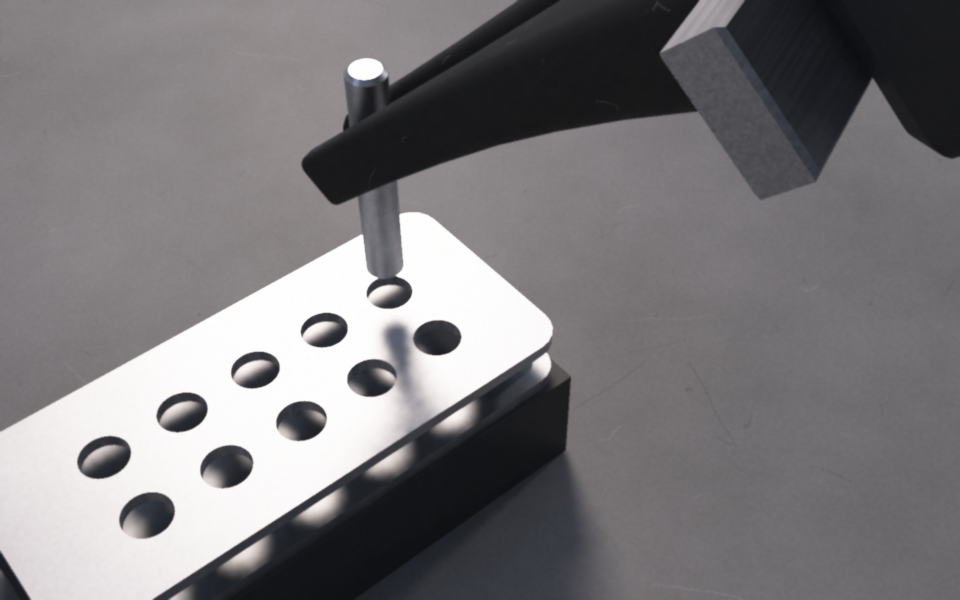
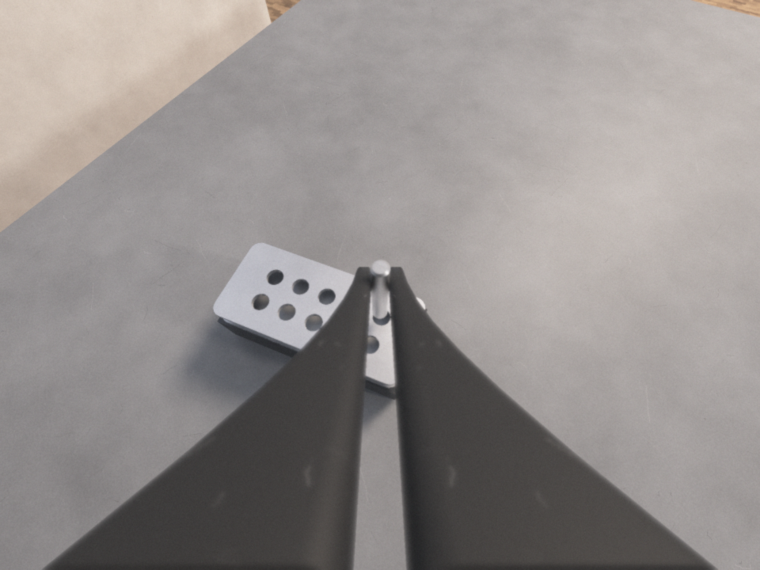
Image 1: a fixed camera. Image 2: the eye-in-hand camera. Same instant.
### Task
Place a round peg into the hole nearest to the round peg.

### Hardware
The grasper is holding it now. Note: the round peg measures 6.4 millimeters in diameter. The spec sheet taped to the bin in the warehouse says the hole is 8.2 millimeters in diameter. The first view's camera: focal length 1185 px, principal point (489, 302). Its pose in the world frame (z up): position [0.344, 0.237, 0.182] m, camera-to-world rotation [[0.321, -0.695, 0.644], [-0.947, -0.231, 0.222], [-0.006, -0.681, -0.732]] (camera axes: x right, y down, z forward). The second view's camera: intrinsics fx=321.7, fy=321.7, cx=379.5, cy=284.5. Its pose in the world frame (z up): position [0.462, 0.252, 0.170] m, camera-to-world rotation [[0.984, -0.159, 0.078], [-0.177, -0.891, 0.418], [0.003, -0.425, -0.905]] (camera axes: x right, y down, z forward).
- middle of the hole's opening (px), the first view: (389, 292)
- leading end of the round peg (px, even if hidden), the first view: (385, 268)
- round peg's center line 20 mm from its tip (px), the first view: (376, 178)
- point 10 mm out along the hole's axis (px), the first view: (385, 251)
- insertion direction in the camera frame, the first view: [0.01, 0.68, 0.73]
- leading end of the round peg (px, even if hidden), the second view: (379, 312)
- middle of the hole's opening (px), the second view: (381, 316)
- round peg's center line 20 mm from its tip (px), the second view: (379, 293)
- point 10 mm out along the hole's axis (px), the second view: (381, 308)
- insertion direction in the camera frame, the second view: [0.00, 0.42, 0.91]
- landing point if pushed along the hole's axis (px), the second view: (379, 317)
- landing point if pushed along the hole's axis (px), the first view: (388, 295)

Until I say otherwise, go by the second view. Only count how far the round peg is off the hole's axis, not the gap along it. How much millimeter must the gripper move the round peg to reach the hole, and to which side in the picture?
0.8 mm to the right

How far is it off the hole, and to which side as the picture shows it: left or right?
0.8 mm to the left
